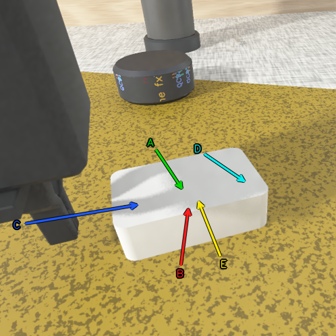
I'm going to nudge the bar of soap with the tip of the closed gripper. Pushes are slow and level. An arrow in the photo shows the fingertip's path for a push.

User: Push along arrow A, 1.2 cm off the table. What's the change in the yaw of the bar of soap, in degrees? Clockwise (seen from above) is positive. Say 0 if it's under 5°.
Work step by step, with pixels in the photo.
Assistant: The push goes from (156, 150) to (181, 187).
In the photo, it goes mostly down.
The center of mass is at (188, 198).
The push's line passes through the center of mass.
Pushing down, through the center of mass, slides it with almost no turn.
Answer: 0
